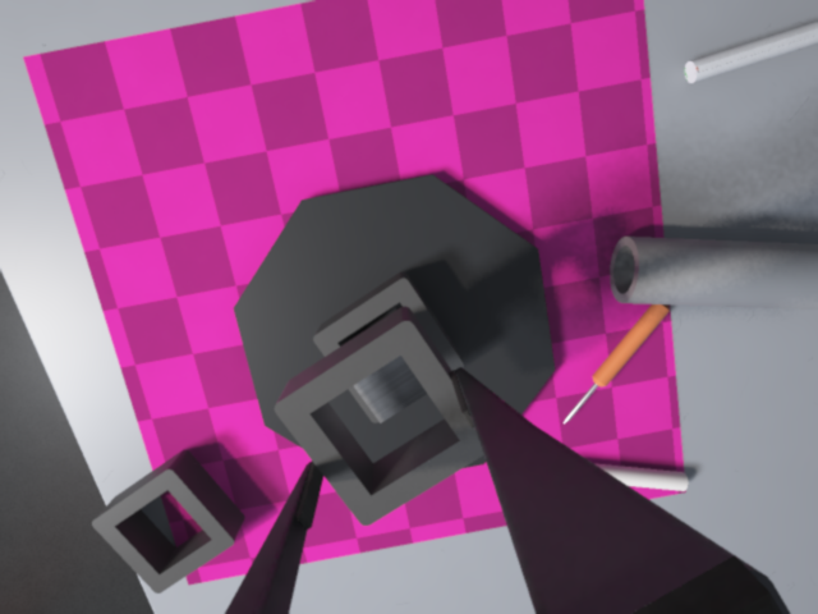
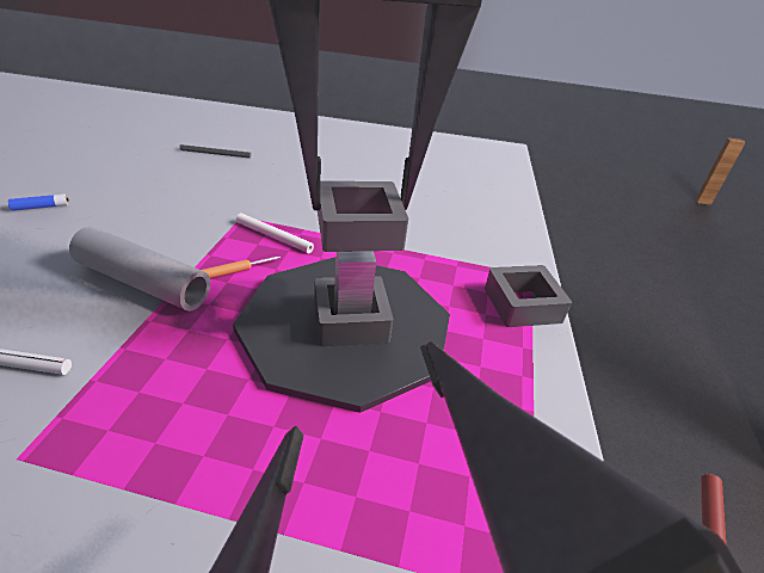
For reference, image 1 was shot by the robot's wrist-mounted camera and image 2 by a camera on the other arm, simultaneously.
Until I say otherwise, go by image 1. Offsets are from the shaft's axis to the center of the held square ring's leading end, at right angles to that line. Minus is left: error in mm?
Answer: -0.9 mm
